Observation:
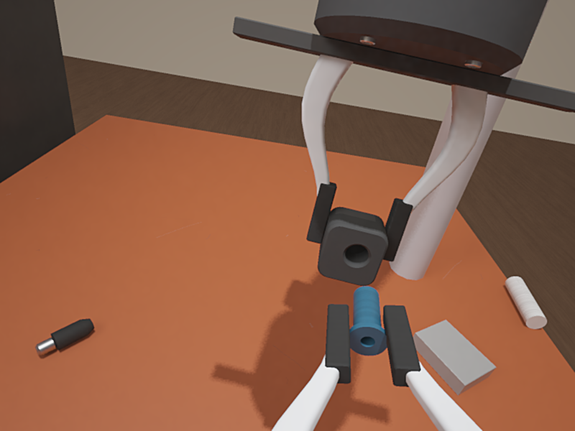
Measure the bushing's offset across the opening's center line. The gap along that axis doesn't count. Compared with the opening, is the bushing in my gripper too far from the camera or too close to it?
It's too far from the camera.
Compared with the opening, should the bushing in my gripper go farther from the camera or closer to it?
It should go closer to the camera.
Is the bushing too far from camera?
Yes
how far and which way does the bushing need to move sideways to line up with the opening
2.4 mm left
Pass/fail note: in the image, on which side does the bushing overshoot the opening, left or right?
Right
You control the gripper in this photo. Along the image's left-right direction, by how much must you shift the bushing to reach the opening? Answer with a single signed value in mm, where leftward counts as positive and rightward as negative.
+2.4 mm
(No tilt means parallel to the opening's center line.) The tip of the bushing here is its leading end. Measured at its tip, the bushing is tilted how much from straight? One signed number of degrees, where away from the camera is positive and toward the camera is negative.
-2°
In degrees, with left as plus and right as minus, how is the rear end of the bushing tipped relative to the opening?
+2°
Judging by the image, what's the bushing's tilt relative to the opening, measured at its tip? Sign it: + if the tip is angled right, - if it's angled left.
2°
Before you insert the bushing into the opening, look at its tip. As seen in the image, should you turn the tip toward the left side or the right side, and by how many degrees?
The left side, 2 degrees
